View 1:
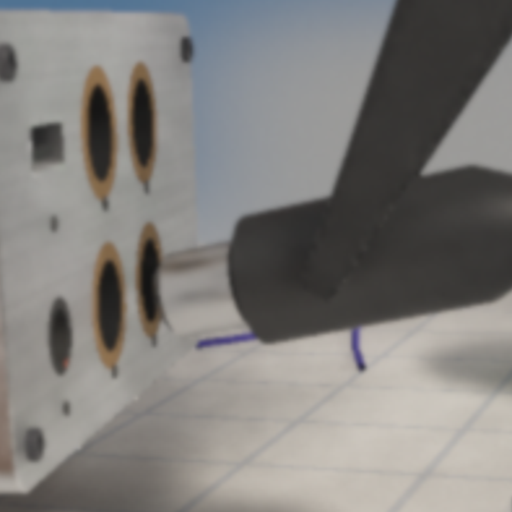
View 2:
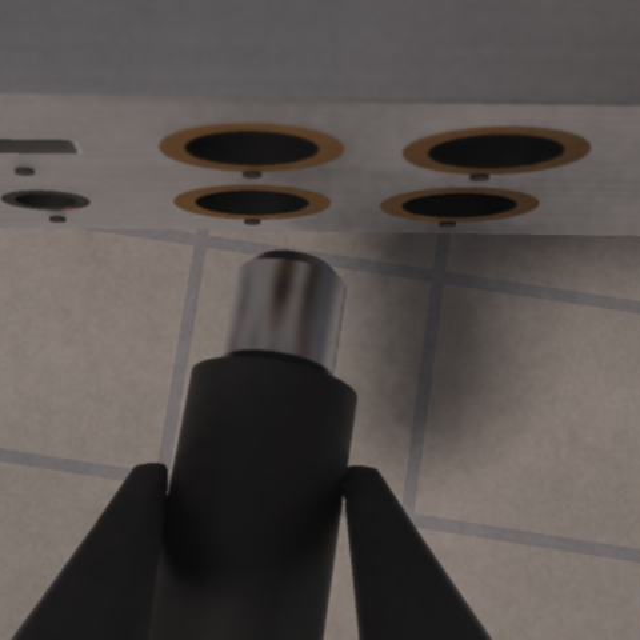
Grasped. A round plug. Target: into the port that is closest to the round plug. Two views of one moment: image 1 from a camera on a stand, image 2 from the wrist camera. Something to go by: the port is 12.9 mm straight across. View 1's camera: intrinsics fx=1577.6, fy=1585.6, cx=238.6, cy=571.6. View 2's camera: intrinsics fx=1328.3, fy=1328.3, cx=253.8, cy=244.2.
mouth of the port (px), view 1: (109, 305)
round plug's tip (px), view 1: (167, 299)
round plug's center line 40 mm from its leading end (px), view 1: (438, 243)
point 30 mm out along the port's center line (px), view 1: (322, 305)
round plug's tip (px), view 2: (294, 266)
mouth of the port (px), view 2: (252, 202)
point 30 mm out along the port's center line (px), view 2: (248, 474)
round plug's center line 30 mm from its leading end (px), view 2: (249, 534)
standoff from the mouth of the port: 7 mm
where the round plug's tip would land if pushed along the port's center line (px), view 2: (294, 203)
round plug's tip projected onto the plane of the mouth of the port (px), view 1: (118, 299)
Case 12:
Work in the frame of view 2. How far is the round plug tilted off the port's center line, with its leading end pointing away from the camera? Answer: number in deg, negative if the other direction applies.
12
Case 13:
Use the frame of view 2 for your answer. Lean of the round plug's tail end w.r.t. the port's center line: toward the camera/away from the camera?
toward
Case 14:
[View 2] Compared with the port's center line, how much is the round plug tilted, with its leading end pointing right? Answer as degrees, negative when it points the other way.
9
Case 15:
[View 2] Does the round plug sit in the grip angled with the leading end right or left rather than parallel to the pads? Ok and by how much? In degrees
right, 9 degrees
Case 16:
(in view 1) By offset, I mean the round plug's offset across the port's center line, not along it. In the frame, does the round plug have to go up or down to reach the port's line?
It has to go down in the frame.
